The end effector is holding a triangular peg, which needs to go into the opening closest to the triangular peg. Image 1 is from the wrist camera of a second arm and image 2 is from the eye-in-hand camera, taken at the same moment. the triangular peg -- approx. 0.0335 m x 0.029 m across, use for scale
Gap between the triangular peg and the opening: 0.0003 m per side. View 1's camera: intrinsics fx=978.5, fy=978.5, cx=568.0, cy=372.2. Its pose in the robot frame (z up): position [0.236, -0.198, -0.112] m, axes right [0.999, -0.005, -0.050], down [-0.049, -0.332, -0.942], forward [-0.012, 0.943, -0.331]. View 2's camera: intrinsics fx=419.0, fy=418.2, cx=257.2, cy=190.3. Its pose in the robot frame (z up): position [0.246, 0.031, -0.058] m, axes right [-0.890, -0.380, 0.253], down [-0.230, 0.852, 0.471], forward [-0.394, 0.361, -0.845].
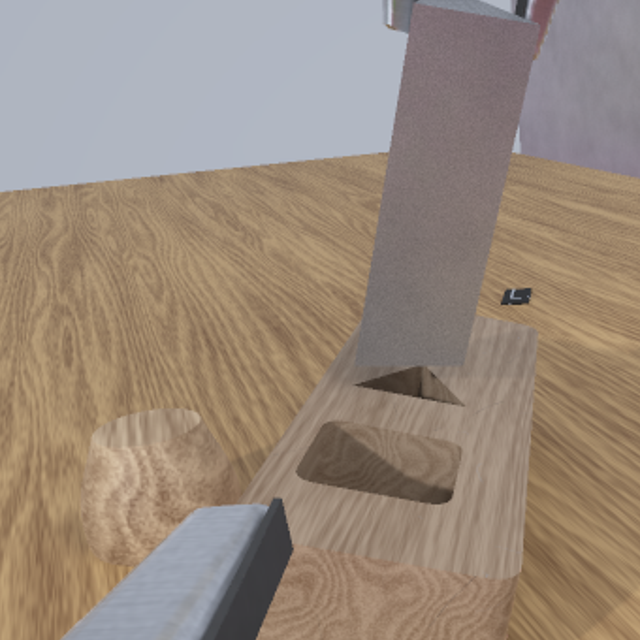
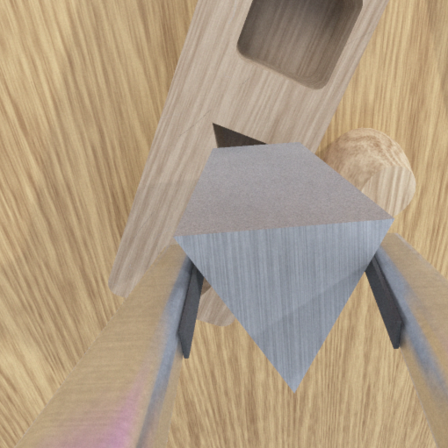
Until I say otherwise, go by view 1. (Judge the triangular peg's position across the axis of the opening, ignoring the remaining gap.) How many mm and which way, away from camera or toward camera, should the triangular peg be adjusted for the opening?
1.4 mm away from the camera.

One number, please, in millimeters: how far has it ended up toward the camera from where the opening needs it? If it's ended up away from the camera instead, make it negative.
+1.4 mm

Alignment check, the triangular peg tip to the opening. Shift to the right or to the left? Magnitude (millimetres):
Right, 5.7 mm

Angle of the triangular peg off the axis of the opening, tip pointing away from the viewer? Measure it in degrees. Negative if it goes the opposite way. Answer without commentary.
10

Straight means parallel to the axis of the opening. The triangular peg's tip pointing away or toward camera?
away

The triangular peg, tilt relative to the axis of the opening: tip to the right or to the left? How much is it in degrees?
Left, 1°

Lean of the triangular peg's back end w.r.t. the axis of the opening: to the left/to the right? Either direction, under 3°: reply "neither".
neither

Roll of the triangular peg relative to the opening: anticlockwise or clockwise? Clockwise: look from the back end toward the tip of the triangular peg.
Anticlockwise
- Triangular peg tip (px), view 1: (401, 348)
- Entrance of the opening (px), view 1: (414, 384)
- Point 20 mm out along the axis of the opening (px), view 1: (425, 323)
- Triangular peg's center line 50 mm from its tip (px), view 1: (430, 194)
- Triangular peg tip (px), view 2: (257, 169)
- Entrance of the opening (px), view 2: (243, 159)
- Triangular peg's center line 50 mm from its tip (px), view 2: (266, 202)
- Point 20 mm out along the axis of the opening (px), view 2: (242, 177)
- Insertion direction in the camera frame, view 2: [-0.02, -0.40, 0.92]
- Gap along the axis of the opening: 11.4 mm
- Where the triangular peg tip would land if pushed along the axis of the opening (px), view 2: (257, 160)
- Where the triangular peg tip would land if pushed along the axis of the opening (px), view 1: (396, 383)
